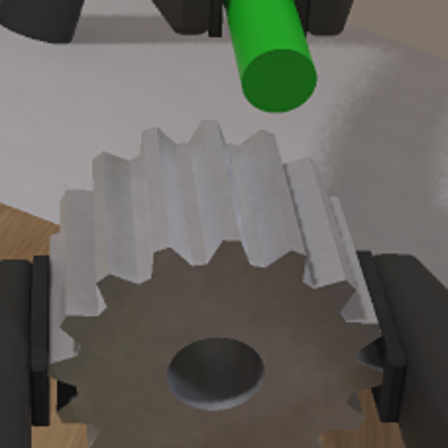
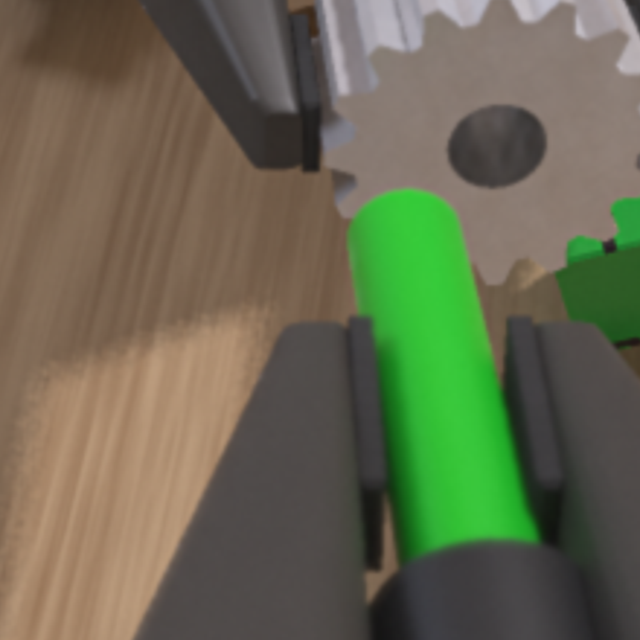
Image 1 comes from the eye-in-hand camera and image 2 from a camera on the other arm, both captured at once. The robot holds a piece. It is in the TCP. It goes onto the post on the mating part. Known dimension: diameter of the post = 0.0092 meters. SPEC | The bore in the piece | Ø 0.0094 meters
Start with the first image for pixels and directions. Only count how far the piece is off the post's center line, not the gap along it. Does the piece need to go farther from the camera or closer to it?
Closer to the camera, by 4.2 mm.
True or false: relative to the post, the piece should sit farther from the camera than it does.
False
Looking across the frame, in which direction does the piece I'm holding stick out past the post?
To the left.
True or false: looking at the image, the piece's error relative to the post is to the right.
False
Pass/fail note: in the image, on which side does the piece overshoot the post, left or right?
Left
